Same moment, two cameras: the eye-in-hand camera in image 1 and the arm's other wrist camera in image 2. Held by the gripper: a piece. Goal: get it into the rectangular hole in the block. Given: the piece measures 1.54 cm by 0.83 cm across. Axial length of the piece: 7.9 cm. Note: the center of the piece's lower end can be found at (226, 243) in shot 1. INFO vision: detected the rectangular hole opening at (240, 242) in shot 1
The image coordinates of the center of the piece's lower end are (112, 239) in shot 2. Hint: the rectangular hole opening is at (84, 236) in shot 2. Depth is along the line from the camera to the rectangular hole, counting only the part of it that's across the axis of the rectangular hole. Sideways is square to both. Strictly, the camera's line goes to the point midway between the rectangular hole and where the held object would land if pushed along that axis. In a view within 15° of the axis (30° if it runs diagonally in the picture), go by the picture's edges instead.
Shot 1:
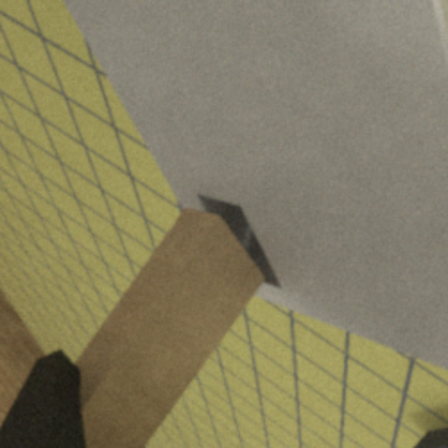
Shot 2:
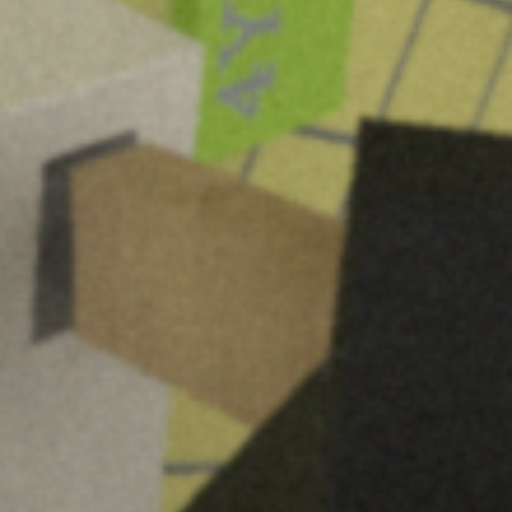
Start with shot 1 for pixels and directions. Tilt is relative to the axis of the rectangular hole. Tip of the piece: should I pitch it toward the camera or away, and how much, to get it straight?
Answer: Away, 3°
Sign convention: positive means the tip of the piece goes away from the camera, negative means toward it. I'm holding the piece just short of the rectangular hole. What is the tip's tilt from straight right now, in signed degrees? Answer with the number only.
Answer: -3
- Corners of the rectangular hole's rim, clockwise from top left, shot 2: (43, 161), (138, 126), (122, 306), (30, 347)
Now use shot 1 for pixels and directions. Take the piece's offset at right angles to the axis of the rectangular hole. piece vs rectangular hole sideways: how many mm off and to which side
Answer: 1.6 mm, left
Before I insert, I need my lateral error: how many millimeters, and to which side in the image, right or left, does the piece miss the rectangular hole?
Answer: 1.6 mm, left
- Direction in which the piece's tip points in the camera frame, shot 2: [-0.75, -0.21, 0.63]
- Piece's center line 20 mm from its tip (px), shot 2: (279, 315)
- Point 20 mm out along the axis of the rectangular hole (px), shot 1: (156, 334)
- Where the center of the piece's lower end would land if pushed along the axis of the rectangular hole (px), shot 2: (102, 233)
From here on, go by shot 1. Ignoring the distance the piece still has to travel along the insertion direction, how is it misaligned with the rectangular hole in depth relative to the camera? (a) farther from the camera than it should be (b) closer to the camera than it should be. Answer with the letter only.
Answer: a
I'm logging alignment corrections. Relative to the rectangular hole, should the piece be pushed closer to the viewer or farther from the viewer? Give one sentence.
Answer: It should be pushed closer to the viewer.
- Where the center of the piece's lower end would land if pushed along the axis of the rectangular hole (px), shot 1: (231, 238)
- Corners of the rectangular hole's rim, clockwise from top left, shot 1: (196, 194), (240, 206), (282, 289), (240, 273)
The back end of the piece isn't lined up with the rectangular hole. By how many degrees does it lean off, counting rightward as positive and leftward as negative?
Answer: +7°
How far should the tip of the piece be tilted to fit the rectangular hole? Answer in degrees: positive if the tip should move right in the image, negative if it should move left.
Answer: +7°
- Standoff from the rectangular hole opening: 1.2 mm
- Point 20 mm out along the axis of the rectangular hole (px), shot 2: (255, 337)
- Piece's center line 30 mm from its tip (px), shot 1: (117, 396)
